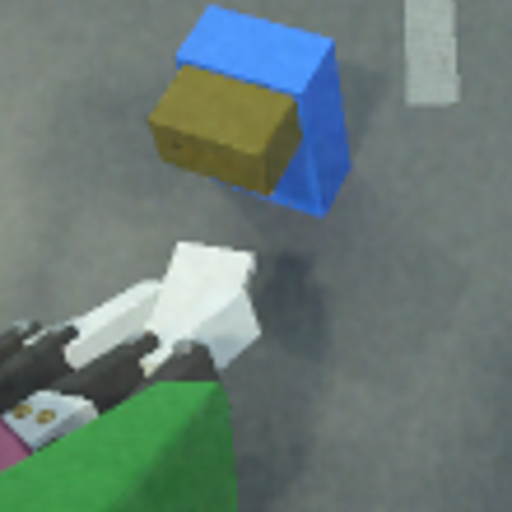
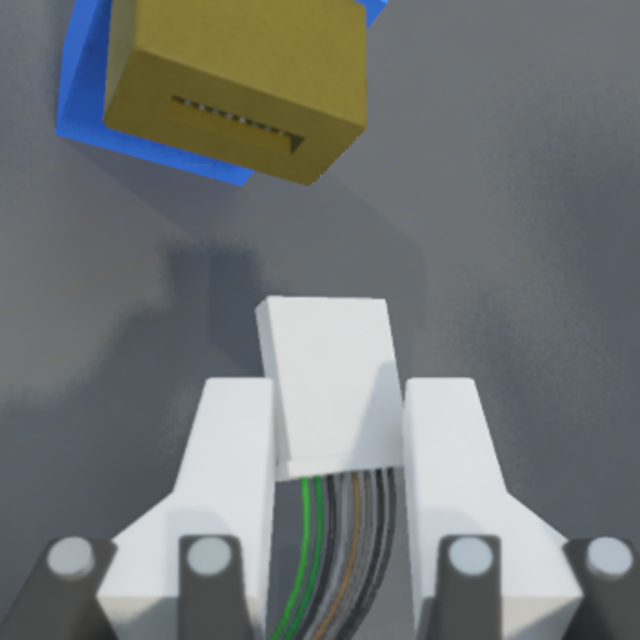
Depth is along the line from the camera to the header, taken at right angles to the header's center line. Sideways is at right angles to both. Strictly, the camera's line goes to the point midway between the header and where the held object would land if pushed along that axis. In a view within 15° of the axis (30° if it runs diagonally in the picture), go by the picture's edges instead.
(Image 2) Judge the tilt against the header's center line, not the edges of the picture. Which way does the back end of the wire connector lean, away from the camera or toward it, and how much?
Away from the camera, 4 degrees.

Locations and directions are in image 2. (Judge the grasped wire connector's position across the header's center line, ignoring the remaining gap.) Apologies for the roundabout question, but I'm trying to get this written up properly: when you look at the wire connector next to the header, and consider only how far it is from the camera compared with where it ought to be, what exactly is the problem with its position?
It's too far from the camera

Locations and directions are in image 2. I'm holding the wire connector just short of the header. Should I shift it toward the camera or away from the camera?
I should shift it toward the camera.

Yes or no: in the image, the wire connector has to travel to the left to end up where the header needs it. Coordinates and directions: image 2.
Yes

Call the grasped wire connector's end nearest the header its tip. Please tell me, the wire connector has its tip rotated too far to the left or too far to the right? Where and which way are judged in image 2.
Too far to the left.

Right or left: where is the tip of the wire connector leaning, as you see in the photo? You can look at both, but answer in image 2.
left

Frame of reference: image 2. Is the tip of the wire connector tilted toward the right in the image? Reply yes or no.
no
